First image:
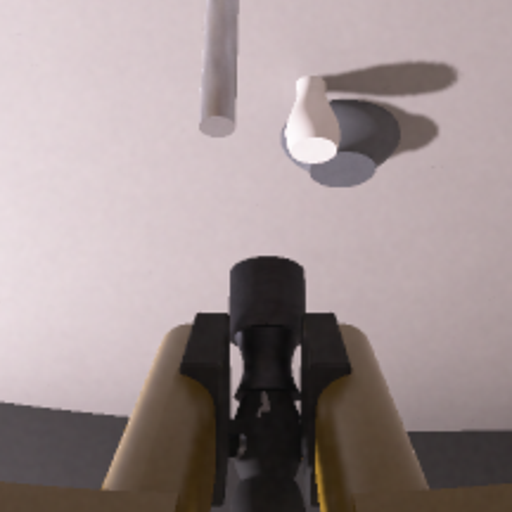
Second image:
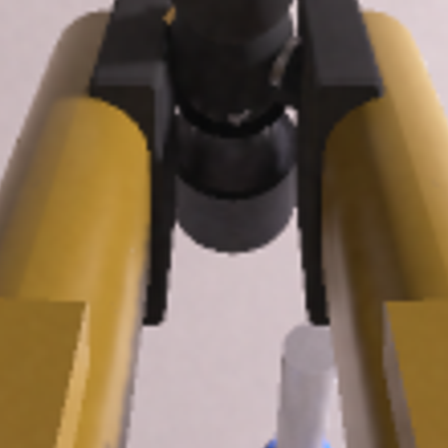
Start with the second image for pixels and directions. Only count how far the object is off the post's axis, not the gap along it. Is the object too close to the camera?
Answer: No.

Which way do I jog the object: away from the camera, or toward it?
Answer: toward

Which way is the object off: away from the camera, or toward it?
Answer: away

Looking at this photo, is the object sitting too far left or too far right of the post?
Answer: It's sitting too far left.

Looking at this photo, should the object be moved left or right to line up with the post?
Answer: It should be moved right.
